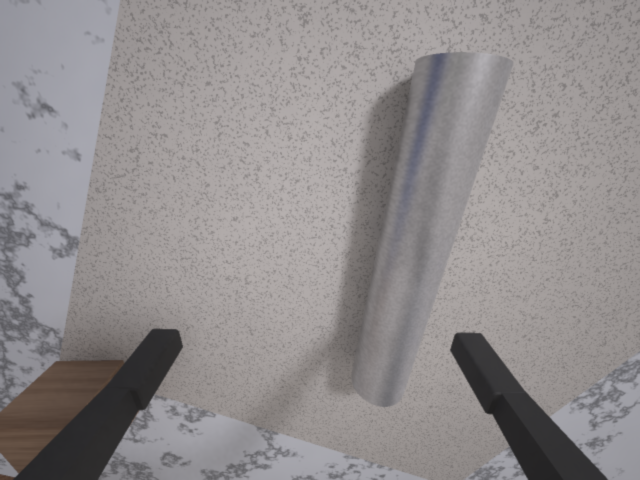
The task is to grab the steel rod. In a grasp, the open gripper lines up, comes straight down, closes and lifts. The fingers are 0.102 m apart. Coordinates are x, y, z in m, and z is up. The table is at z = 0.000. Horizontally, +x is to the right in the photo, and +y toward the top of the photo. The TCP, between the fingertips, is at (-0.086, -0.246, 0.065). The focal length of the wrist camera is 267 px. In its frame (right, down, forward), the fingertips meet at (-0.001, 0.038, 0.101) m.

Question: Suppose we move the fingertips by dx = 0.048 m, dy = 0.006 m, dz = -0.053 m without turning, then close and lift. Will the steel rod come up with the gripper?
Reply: Yes
